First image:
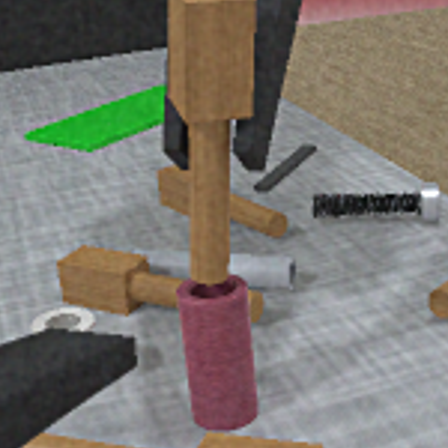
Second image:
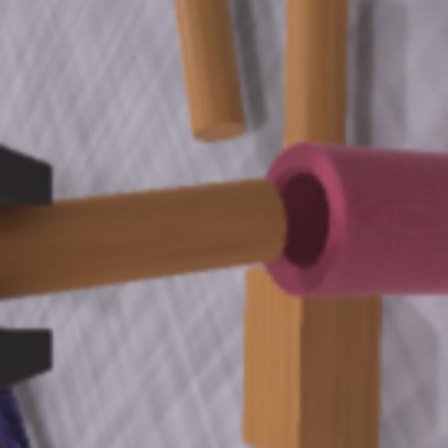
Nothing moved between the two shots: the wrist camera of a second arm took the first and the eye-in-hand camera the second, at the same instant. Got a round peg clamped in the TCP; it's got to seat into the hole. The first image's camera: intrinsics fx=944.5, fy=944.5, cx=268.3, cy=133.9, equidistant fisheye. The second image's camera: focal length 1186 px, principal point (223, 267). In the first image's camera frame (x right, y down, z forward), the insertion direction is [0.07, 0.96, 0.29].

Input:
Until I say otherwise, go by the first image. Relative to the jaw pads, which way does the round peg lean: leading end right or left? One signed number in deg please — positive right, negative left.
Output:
-7
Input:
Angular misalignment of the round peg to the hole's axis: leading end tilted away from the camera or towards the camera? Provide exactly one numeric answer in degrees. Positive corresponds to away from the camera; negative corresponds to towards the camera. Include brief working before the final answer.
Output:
If it were straight, the round peg would be seen about 65° from end-on
It's seen about 58° from end-on
Its back end leans 65 - 58 = 7° towards the camera, so its leading end points away from the camera
So: 7
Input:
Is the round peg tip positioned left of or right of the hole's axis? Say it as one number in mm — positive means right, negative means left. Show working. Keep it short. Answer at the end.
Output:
Leading end at (209, 274), hole at (211, 287)
Gap along the axis ≈ 4.7 mm
Pushed straight in, it lands at (211, 288)
Its miss has a component of 0.8 px left
Scale that way ≈ 3.38 px/mm
Offset = 0.8 / 3.38 = 0.2 mm
So: -0.2
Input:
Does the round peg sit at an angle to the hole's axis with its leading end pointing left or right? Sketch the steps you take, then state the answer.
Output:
Leading end at (209, 274)
50 mm back along its center line: (209, 116)
If it were straight, that would be at (193, 110)
The difference has a component of 16.0 px right
At about 3.65 px/mm, that's 16.0 / 3.65 = 4.4 mm
Its back end leans asin(4.4 / 50) = 5° that way, so its leading end points left
So: left
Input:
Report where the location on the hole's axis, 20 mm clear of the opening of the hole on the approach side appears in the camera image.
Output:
(205, 225)
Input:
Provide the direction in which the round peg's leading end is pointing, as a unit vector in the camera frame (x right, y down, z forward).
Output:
[-0.03, 0.92, 0.40]
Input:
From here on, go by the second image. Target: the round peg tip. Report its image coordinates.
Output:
(264, 220)
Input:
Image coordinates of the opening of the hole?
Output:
(296, 220)
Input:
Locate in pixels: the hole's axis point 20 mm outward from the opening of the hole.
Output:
(169, 216)
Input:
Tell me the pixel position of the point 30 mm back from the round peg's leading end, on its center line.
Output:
(54, 246)
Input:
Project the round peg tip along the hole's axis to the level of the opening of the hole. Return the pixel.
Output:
(293, 220)
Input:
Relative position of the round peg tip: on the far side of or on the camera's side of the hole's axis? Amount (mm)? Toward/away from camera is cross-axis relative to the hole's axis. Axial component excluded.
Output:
far side, 0.9 mm
